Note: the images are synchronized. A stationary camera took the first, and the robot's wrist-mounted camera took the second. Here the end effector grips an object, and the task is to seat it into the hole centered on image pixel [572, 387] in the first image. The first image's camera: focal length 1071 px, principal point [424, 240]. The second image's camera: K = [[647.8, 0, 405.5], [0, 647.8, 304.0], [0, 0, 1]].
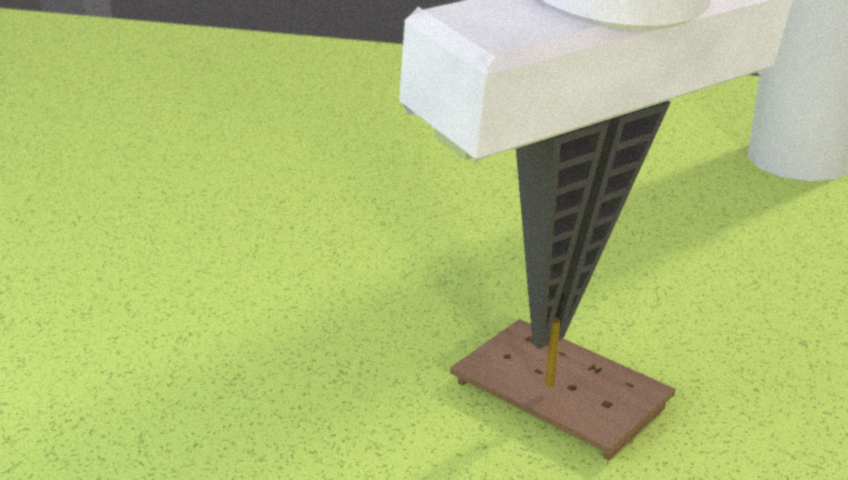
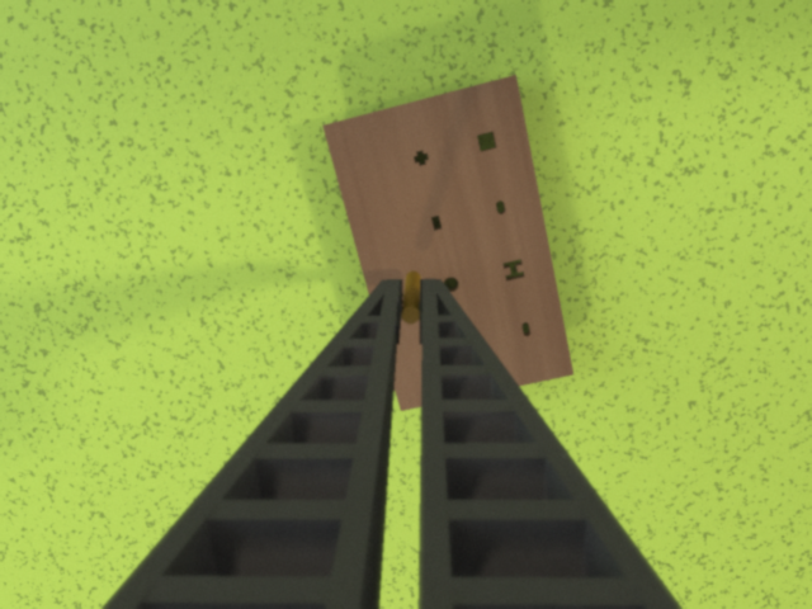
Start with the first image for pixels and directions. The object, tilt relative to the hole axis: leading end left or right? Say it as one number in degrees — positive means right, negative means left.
-1.0
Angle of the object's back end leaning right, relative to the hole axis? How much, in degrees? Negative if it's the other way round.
1.0
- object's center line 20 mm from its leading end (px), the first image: [552, 347]
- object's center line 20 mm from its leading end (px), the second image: [411, 298]
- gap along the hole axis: 4.7 mm
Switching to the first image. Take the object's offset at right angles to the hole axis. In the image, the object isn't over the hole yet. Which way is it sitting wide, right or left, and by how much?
Left, 9.8 mm
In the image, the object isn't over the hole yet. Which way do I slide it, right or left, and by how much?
Right, 9.8 mm
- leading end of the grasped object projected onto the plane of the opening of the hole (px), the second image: [413, 274]
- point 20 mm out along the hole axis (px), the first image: [574, 350]
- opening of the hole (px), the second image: [451, 284]
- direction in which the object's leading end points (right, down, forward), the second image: [0.03, -0.29, 0.96]
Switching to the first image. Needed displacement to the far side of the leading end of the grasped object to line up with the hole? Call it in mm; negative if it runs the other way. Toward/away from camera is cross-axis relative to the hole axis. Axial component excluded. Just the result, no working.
5.2
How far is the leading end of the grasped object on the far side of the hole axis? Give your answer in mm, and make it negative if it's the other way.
-5.2
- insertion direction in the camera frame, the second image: [0.04, -0.28, 0.96]
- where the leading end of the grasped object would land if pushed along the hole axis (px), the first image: [549, 393]
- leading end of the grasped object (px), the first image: [550, 384]
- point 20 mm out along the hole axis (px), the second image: [453, 303]
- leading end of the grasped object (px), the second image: [413, 278]
